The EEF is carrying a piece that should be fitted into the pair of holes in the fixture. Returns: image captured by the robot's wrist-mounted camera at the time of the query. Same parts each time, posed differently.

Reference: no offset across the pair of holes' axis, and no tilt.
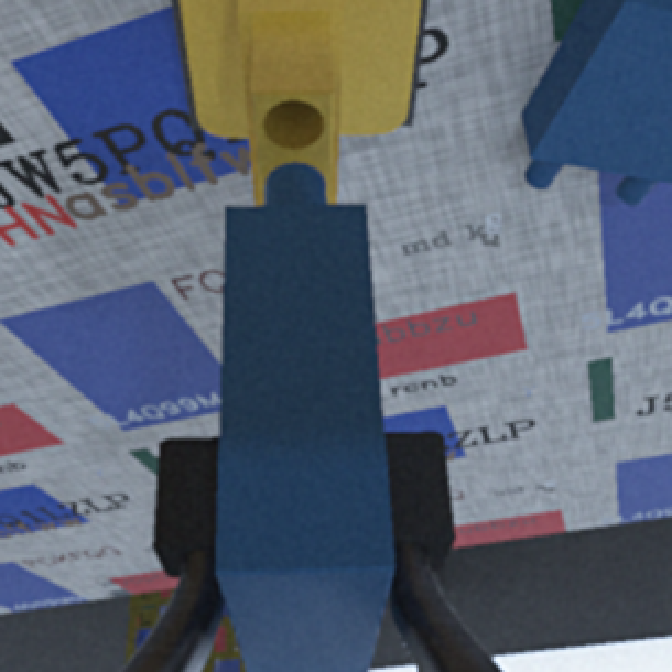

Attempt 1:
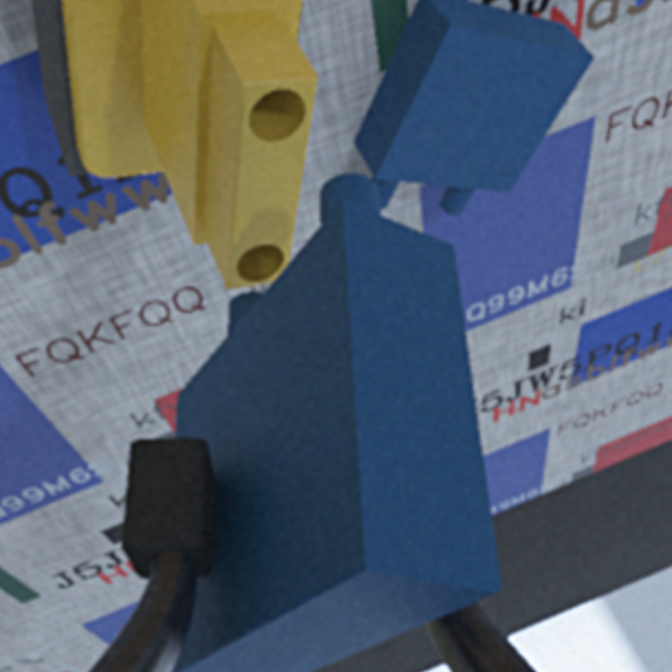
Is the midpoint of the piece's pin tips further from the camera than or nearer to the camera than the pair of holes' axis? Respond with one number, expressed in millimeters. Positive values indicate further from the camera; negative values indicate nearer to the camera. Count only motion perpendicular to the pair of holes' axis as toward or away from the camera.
-0.1
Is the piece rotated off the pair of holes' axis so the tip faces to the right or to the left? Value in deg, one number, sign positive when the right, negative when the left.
19
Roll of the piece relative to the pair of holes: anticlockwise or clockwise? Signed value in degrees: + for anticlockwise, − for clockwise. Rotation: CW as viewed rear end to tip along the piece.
-21
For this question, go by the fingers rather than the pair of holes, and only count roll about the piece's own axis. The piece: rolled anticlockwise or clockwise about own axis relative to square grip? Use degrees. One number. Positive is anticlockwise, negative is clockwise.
-31
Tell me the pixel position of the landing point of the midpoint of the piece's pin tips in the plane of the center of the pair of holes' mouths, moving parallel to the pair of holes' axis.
(268, 195)

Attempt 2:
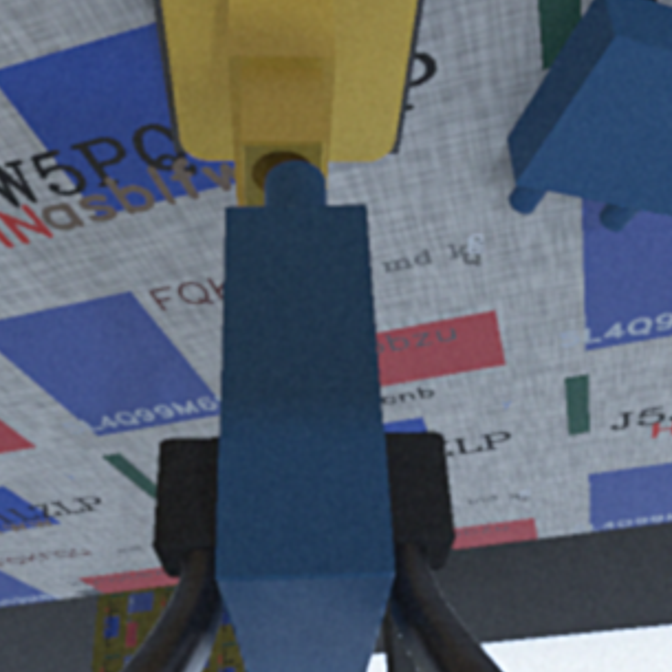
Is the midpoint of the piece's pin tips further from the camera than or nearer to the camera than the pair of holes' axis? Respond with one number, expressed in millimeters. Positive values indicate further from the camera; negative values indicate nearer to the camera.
-2.0
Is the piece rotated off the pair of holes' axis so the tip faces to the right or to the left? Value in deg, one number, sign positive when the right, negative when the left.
0
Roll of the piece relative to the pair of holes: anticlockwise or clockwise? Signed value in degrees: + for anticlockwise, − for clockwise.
2
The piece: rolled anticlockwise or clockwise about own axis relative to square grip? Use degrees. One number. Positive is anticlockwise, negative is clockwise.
0
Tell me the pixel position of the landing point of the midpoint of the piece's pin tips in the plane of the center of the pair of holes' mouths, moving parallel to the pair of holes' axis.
(296, 234)

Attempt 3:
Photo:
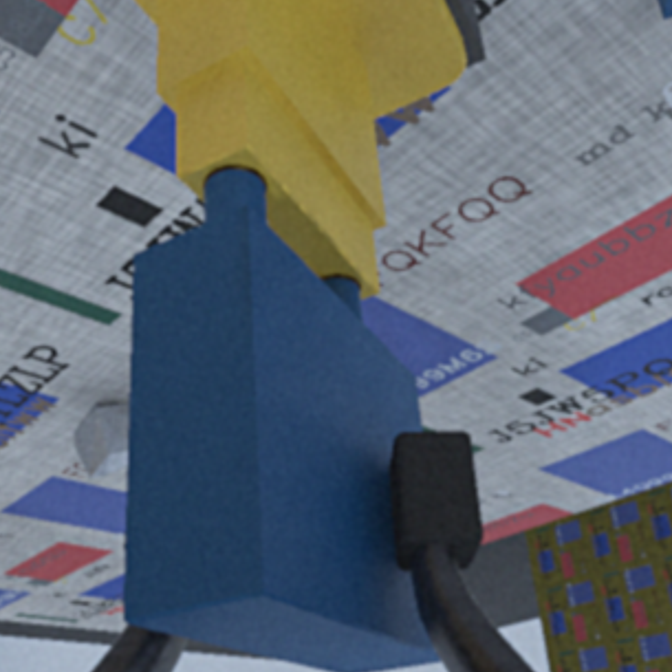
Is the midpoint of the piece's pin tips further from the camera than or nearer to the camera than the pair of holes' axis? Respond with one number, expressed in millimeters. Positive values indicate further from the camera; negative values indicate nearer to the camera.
0.0
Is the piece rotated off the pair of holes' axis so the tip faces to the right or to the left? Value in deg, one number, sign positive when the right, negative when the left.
0
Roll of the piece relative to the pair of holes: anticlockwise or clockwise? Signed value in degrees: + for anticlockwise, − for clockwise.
0
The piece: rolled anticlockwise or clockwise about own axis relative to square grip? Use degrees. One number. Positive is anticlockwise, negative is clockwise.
29
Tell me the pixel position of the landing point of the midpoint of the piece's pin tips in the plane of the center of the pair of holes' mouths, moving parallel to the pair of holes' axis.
(289, 243)
